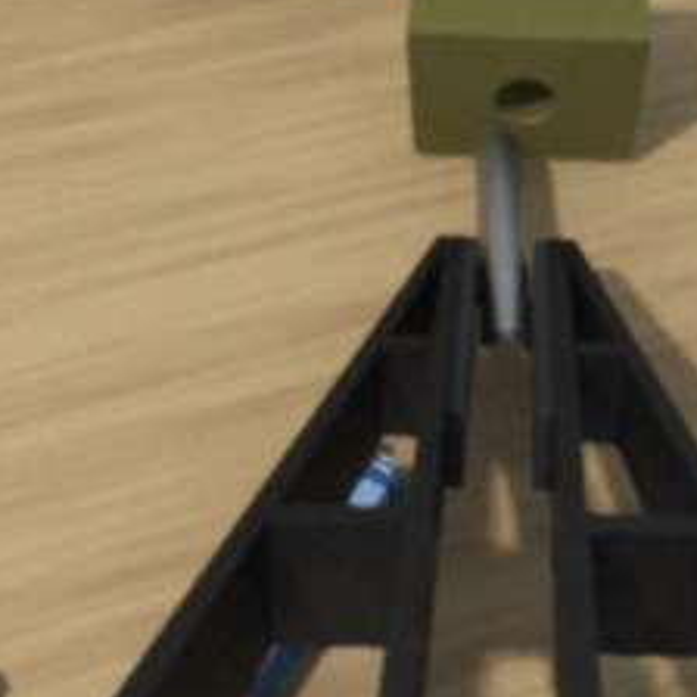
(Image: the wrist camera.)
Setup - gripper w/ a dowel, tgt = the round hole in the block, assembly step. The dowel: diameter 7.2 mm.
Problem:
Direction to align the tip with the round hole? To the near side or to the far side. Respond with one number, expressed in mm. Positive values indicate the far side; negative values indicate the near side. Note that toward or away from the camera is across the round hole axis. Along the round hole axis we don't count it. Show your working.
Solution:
Tip at (497, 141), round hole at (525, 102)
Gap along the axis ≈ 4.5 mm
Pushed straight in, it lands at (498, 119)
Its miss has a component of 18.2 px to the far side
Scale that way ≈ 4.26 px/mm
Offset = 18.2 / 4.26 = 4.3 mm
Final answer: -4.3

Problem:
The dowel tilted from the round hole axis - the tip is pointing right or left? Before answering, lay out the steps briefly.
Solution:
Tip at (497, 141)
30 mm back along its center line: (504, 298)
If it were straight, that would be at (489, 309)
The difference has a component of 15.0 px right
At about 7.35 px/mm, that's 15.0 / 7.35 = 2.0 mm
Its rear end leans asin(2.0 / 30) = 4° that way, so its tip points left
Final answer: left

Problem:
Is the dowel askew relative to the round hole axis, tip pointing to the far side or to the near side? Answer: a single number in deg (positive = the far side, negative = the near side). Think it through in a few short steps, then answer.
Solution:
If it were straight, the dowel would be seen about 50° from end-on
It's seen about 45° from end-on
Its rear end leans 50 - 45 = 5° to the near side, so its tip points to the far side
Final answer: +5
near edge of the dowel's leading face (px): (497, 130)
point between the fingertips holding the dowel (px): (505, 271)
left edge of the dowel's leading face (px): (480, 141)
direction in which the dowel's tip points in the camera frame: [-0.05, -0.69, 0.73]
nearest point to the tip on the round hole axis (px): (524, 124)
